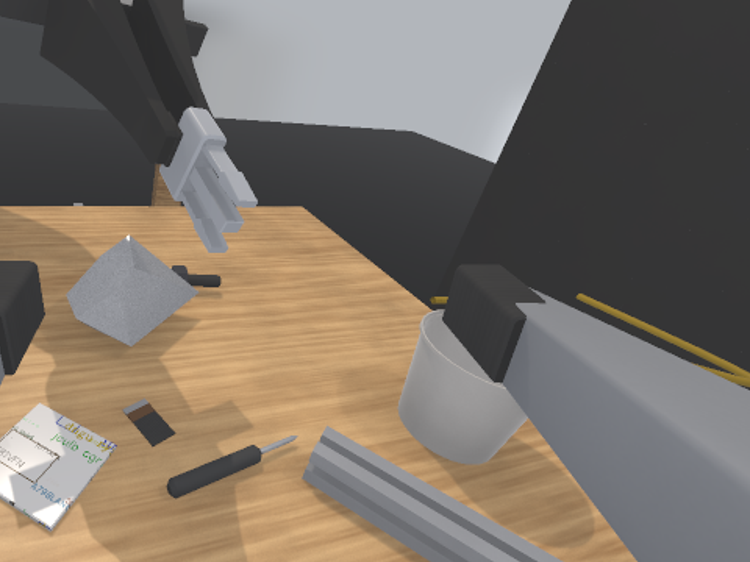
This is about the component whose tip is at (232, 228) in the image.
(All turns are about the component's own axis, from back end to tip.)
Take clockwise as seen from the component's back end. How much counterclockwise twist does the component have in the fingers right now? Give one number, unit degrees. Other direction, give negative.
+1
